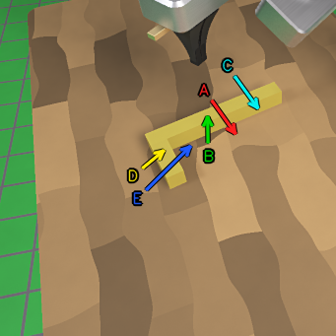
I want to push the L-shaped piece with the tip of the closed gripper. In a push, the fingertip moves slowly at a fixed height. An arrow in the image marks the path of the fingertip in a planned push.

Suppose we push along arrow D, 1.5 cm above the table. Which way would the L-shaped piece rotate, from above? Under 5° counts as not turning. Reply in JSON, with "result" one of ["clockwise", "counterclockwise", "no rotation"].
{"result": "no rotation"}
